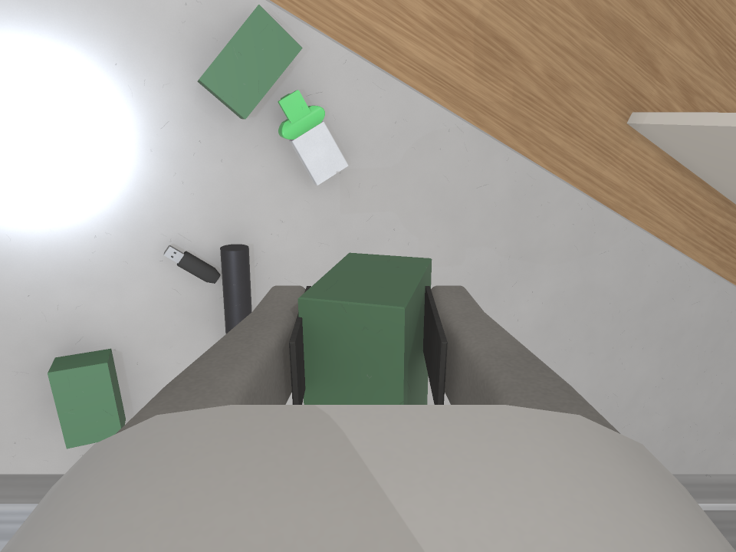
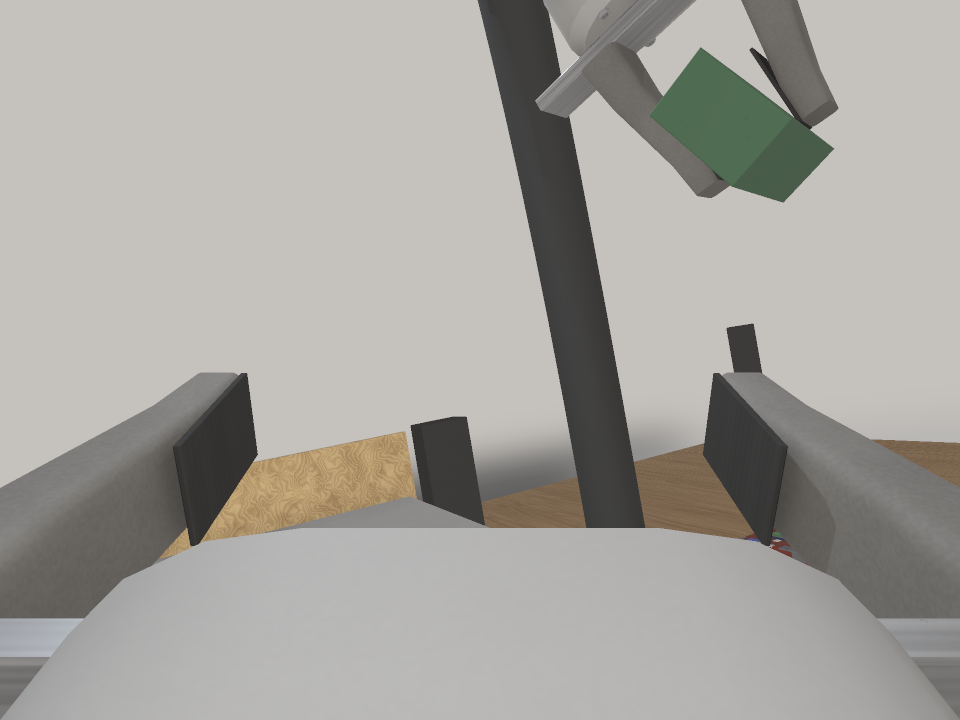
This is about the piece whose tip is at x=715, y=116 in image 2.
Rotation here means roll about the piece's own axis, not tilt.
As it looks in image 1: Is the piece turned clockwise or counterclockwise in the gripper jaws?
clockwise
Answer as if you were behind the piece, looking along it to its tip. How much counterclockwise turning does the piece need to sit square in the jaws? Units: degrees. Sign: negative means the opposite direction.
16
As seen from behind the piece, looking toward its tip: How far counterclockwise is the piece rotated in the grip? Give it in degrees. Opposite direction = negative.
-16
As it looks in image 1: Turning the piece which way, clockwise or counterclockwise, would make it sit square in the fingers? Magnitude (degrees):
16 deg counterclockwise
